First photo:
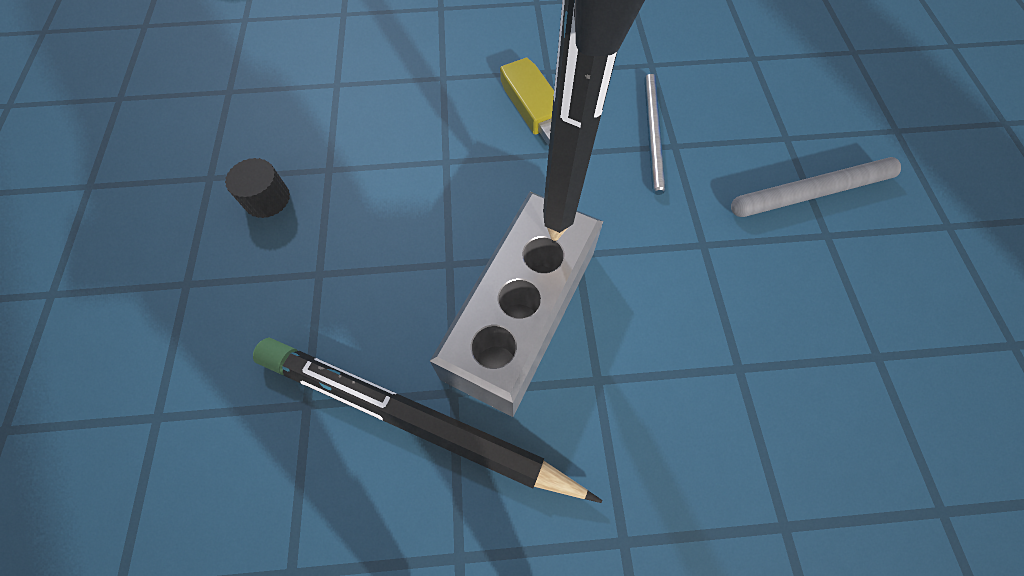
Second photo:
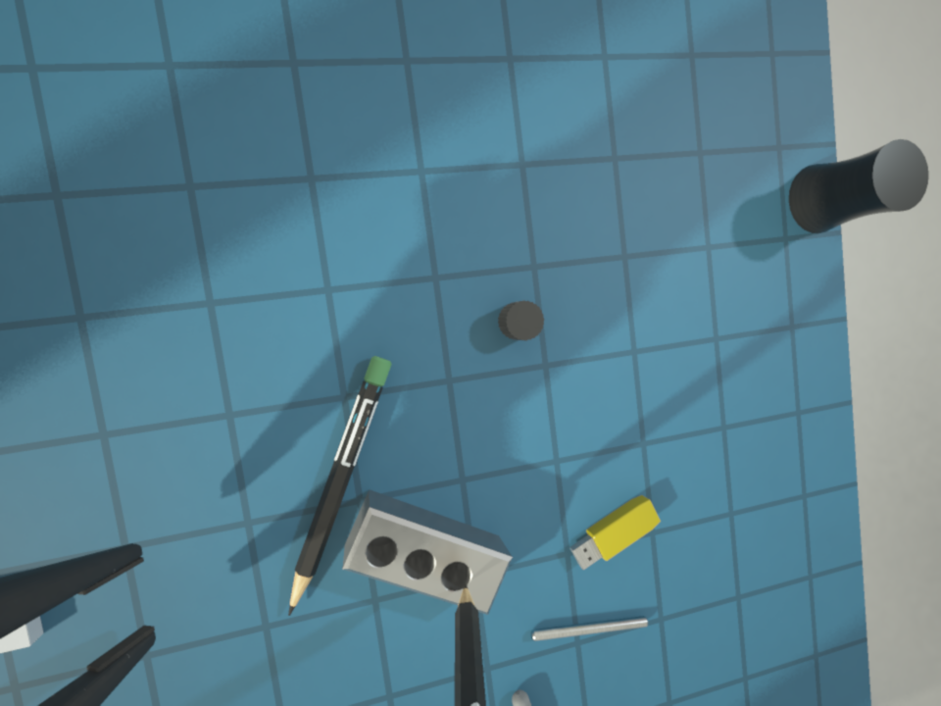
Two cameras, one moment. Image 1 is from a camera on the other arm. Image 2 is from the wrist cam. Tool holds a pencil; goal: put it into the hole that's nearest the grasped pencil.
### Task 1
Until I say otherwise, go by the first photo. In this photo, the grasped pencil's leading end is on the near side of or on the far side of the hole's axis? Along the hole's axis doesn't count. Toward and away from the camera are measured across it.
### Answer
far side

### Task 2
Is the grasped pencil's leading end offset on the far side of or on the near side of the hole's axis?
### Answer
far side

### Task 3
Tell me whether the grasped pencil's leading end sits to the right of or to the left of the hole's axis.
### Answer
right

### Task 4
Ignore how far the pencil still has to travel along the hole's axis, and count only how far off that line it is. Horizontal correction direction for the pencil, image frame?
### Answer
left

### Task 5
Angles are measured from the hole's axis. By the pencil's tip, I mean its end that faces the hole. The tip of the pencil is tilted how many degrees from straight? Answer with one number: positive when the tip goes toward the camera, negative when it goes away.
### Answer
-10°

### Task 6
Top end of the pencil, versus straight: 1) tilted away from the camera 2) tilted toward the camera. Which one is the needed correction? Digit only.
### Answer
1

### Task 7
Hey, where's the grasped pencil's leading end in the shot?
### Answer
(553, 242)

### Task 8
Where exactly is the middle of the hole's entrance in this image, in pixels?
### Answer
(543, 254)

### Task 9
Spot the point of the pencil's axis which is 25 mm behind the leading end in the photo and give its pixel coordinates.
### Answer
(559, 210)

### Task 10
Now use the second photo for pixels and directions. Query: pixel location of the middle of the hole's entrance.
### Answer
(456, 576)

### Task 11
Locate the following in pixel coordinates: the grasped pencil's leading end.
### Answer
(465, 585)

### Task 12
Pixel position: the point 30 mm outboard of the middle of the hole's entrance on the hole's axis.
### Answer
(470, 617)

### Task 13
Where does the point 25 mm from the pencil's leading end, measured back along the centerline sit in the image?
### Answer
(466, 619)

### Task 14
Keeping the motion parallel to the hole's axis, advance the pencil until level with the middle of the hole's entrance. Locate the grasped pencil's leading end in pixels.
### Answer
(464, 583)

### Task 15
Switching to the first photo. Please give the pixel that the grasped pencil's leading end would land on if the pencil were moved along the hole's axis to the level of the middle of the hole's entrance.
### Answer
(553, 245)

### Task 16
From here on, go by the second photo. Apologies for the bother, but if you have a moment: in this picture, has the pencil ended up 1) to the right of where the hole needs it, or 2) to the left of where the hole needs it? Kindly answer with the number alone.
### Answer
1

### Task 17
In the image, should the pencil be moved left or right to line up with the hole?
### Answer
Left
